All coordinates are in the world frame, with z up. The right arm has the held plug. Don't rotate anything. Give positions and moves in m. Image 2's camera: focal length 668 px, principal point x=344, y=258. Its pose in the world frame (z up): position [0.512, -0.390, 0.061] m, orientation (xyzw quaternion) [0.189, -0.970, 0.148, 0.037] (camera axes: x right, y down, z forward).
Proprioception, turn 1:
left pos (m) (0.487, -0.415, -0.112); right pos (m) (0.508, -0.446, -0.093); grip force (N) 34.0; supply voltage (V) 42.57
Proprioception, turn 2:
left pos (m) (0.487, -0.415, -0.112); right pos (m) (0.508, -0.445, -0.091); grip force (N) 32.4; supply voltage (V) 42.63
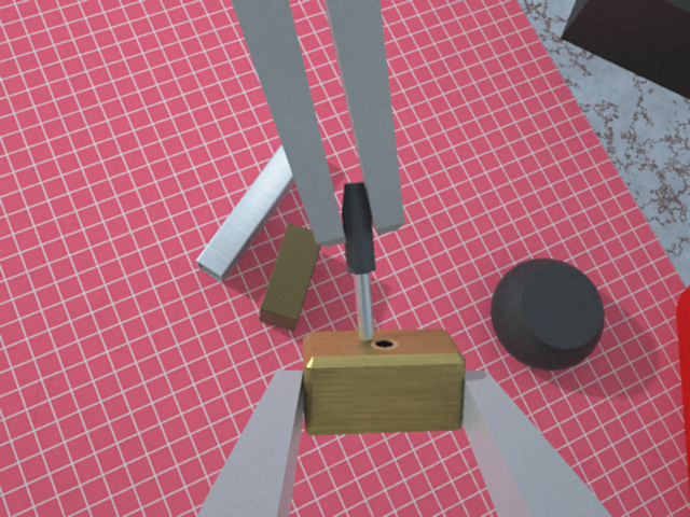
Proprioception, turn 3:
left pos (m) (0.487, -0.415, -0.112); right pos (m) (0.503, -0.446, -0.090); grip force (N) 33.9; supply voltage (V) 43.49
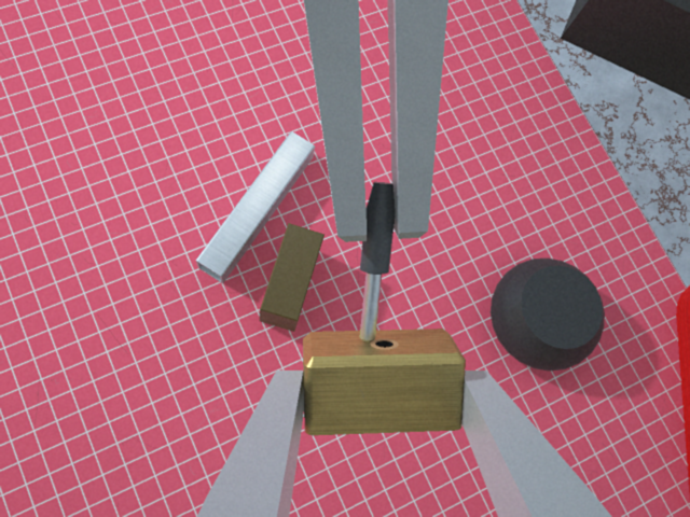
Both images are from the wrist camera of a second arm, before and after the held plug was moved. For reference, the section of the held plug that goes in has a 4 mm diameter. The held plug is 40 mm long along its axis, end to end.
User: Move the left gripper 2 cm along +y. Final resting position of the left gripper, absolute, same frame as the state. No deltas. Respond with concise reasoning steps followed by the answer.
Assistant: Now at (0.487, -0.415, -0.112)
Move by (0.000, 0.020, 0.000)
x: 0.487 + 0.000 = 0.487
y: -0.415 + 0.020 = -0.395
z: -0.112 + 0.000 = -0.112
So: (0.487, -0.395, -0.112)
